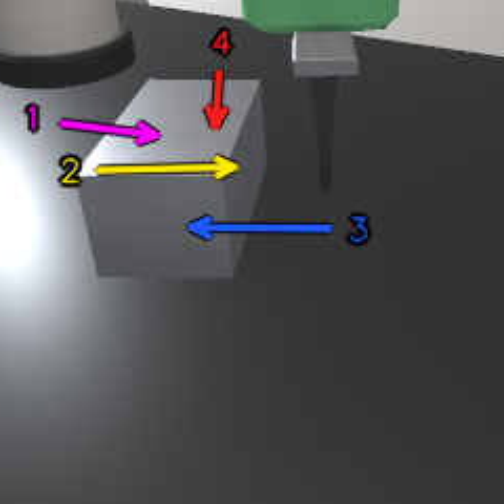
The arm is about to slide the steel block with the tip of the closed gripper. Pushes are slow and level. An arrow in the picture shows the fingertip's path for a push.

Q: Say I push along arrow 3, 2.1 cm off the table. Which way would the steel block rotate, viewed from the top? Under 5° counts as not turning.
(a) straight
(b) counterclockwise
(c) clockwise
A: c
